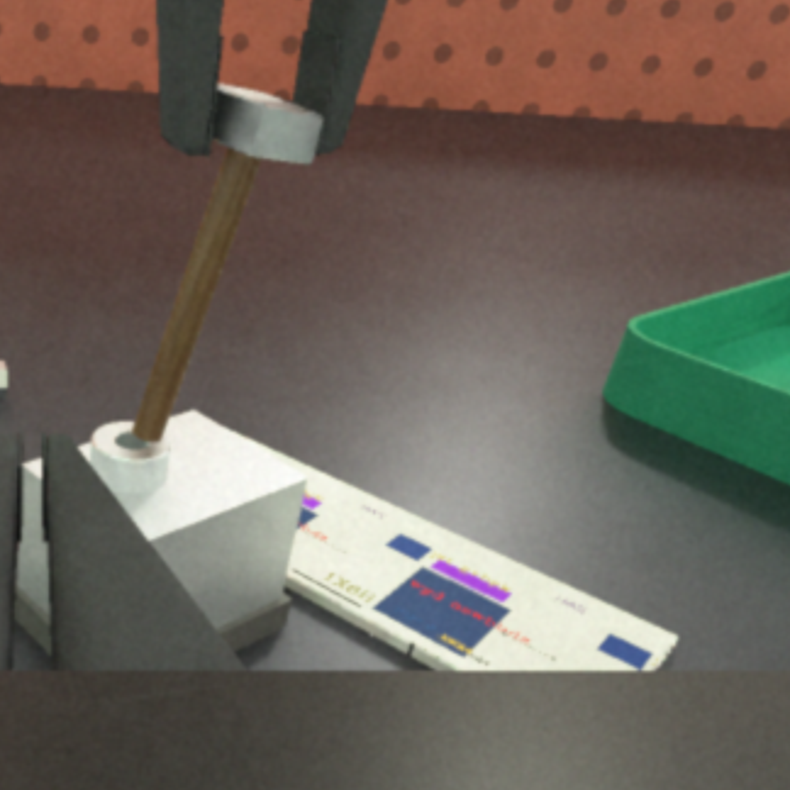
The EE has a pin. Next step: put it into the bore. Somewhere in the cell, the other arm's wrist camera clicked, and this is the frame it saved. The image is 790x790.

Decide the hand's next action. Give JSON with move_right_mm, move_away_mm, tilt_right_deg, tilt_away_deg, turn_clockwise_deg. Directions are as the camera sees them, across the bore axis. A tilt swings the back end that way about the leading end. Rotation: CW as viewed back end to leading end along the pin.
{"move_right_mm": -3.4, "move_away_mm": 0.8, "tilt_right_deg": -11, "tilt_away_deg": -4, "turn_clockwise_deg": 0}
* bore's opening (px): [131, 440]
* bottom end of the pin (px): [146, 434]
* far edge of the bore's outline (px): [132, 431]
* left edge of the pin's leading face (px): [131, 430]
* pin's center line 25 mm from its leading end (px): [180, 337]
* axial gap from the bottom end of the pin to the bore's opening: 2 mm
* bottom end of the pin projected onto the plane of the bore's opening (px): [145, 443]
